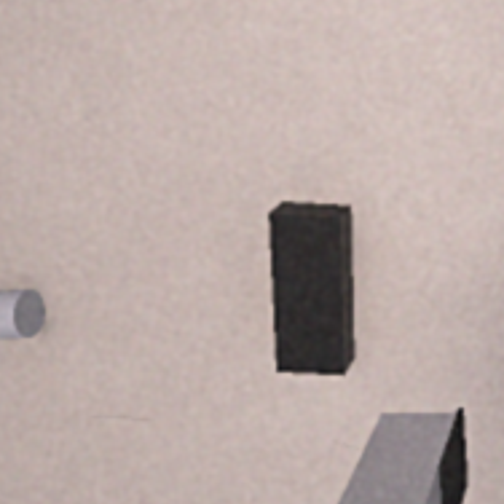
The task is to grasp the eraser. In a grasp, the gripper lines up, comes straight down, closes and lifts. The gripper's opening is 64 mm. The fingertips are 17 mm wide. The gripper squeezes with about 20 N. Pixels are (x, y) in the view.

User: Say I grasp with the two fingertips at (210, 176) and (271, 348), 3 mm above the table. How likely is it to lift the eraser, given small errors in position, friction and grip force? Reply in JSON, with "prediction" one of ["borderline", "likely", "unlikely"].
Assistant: {"prediction": "unlikely"}
